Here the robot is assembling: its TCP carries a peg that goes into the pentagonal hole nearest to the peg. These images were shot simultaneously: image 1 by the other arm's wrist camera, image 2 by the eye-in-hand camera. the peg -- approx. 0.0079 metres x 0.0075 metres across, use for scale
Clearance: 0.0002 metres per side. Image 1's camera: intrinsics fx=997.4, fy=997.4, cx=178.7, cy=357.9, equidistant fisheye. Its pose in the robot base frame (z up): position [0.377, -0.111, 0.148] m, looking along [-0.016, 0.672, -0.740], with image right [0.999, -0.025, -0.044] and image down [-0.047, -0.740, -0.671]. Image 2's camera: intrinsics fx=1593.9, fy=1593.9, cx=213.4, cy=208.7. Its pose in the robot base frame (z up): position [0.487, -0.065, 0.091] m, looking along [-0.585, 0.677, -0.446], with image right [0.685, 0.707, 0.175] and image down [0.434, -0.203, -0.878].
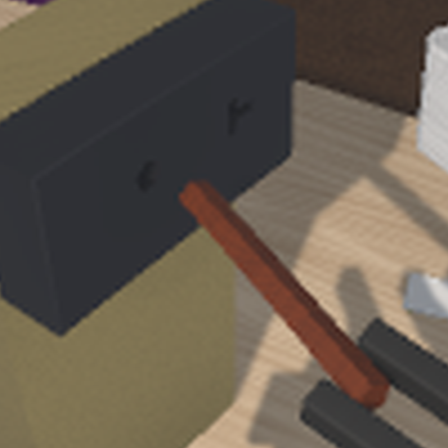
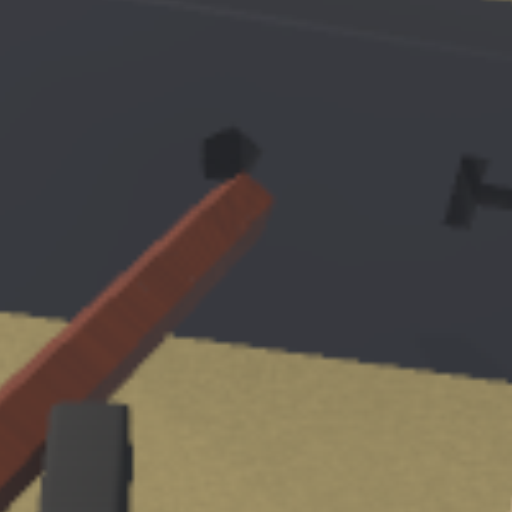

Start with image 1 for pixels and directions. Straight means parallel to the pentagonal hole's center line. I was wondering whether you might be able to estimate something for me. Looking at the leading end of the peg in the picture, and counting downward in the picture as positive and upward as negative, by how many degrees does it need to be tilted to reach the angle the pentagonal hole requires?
+15°

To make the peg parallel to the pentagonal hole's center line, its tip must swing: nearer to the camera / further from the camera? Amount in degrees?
nearer, 17°

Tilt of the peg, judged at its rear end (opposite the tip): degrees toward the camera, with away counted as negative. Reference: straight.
17°

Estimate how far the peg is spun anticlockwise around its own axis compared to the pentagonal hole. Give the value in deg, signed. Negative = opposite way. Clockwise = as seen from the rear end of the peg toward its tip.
10

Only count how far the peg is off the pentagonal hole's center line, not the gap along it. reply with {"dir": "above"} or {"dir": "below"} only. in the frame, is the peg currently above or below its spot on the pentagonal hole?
{"dir": "above"}

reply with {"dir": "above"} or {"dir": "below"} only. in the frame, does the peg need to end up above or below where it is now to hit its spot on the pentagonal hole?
{"dir": "below"}

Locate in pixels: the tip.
[195, 194]

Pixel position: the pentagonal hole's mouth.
[148, 176]

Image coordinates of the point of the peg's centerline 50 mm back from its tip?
[312, 328]

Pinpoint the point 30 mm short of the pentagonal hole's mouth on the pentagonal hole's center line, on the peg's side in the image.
[250, 228]

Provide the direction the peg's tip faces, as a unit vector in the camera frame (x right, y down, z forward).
[-0.44, -0.62, 0.65]

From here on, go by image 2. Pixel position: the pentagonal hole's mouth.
[228, 156]

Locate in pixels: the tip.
[243, 204]

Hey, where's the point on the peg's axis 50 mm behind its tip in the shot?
[64, 383]

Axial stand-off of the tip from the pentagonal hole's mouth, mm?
12.9 mm

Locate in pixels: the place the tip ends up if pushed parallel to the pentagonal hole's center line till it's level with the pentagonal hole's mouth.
[239, 158]

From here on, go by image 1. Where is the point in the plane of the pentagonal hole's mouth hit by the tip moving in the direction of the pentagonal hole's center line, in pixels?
[152, 173]
